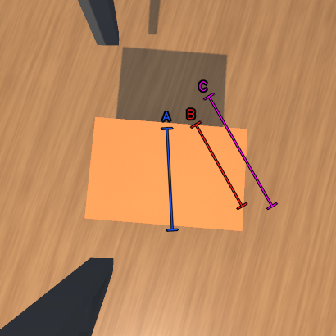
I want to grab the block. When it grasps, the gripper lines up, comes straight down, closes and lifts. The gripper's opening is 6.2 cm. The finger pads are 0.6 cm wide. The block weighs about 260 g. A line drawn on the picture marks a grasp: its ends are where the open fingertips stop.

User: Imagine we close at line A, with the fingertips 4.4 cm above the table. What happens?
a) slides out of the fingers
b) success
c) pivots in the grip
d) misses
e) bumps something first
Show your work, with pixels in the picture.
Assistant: Open fingertips: (167, 128) and (172, 230)
Way in: clear.
The fingers overlap it by 2.4 cm from their tips.
Width at the pads: 5.3 cm
Once gripped, the pads press on it about 5° from head-on.
Weight: about 260 g
Center of mass: (166, 178), 0.3 cm horizontally from the middle of where it's gripped
The pads can hold that.
Answer: b
